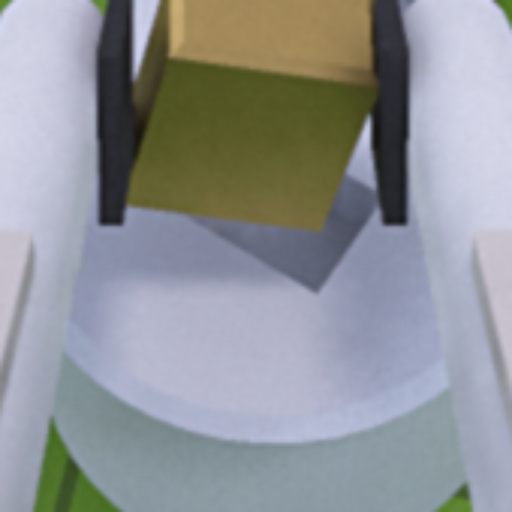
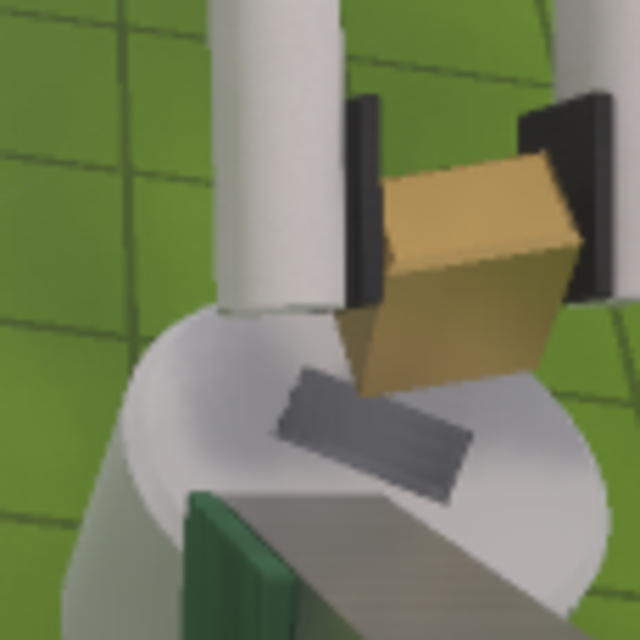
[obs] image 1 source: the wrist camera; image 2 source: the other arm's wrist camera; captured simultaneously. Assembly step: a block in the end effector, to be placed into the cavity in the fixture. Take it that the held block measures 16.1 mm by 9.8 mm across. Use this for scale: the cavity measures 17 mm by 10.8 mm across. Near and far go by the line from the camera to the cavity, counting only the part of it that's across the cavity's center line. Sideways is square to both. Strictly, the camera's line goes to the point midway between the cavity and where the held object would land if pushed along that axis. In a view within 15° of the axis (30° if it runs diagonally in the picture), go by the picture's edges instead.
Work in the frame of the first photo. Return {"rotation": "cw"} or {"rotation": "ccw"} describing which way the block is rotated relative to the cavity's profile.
{"rotation": "ccw"}

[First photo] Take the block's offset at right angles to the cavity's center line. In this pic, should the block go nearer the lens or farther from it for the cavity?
Farther

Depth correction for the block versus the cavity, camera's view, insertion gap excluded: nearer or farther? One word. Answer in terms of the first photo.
farther

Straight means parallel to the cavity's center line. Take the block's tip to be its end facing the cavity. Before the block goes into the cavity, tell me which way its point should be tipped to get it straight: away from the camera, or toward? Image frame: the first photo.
Away

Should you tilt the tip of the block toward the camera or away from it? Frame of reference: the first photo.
away

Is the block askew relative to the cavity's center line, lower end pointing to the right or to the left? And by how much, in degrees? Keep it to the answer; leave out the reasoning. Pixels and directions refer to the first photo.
left, 14°

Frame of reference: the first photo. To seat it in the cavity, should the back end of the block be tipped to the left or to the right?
left
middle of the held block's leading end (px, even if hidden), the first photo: (220, 175)
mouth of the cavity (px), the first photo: (266, 195)
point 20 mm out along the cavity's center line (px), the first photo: (263, 74)
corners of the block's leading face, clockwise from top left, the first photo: (134, 123), (305, 147), (307, 228), (131, 204)
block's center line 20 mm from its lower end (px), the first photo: (276, 17)
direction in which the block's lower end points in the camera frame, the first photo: [-0.22, 0.70, 0.68]
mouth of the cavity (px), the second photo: (373, 433)
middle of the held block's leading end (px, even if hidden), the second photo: (432, 345)
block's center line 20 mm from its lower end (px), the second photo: (468, 209)
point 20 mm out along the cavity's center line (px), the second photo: (447, 277)
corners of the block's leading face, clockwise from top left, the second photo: (342, 322), (498, 297), (523, 369), (364, 394)
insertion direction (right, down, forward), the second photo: [-0.11, 0.63, 0.77]
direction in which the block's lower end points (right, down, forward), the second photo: [0.10, 0.47, 0.87]
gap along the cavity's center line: 9 mm
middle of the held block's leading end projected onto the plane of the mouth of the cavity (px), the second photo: (400, 411)
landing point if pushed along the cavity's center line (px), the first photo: (223, 225)
